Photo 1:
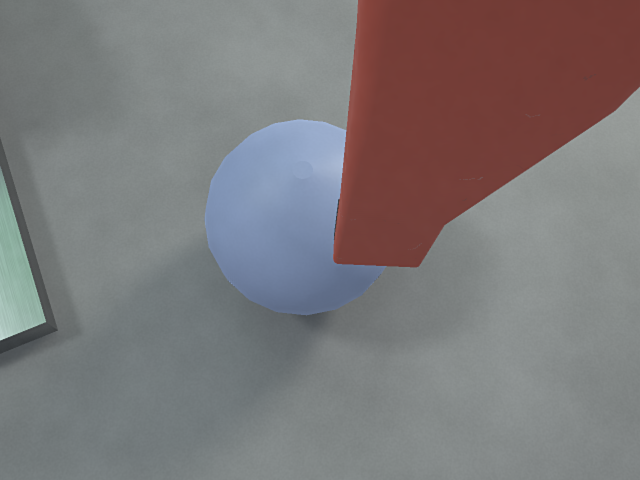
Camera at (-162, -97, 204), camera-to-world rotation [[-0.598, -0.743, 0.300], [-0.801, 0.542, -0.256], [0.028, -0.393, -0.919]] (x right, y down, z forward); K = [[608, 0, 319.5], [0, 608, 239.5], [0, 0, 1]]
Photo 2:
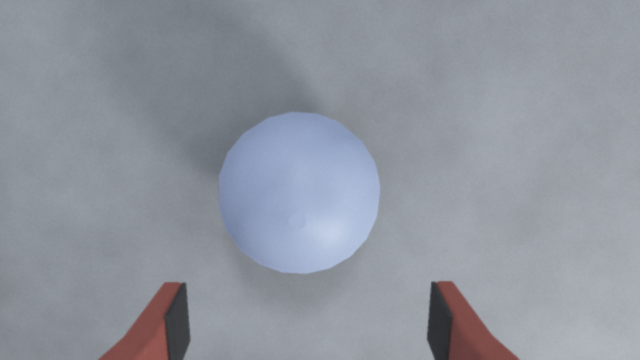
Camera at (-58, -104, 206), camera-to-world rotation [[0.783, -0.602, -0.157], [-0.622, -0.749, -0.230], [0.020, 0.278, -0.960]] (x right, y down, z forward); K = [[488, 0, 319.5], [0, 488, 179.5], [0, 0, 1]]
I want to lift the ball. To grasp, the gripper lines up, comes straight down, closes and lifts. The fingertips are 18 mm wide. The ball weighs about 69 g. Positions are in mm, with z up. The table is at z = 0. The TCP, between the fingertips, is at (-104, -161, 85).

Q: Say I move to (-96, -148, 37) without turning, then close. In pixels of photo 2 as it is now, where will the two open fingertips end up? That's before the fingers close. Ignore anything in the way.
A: (210, 202) and (394, 202)

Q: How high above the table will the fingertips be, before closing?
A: 37 mm

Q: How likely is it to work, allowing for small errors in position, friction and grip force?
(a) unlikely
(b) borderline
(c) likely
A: c
